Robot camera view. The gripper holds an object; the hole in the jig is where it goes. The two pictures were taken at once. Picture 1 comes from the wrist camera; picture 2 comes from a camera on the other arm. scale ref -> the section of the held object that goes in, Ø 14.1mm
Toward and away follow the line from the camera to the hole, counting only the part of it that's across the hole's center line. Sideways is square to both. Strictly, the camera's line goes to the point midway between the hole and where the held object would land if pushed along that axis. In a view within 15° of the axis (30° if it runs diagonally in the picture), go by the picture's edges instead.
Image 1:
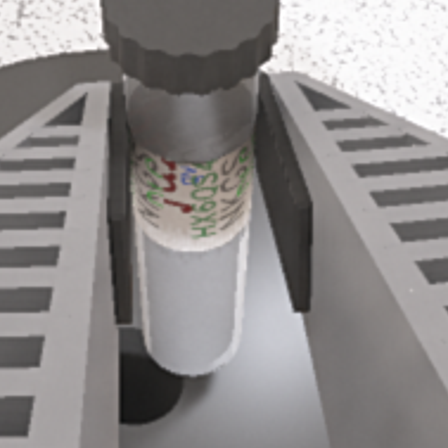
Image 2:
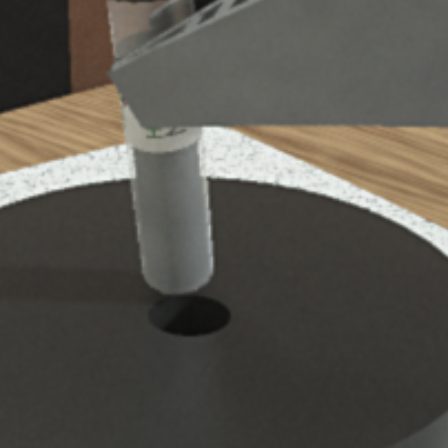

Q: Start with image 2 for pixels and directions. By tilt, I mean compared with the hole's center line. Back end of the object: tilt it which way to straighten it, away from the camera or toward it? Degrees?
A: Away from the camera, 13°

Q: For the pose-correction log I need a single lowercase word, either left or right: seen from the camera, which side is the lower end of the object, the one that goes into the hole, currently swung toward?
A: right

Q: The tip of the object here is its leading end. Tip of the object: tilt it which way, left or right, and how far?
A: 5° to the left

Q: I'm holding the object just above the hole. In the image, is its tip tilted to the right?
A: Yes

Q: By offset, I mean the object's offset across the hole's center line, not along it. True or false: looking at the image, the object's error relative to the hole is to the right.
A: False

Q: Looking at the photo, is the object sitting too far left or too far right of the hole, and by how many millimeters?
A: Too far left, 2.2 mm

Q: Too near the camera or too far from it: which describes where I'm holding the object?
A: Too far from it.

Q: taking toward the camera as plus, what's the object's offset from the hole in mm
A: -9.9 mm
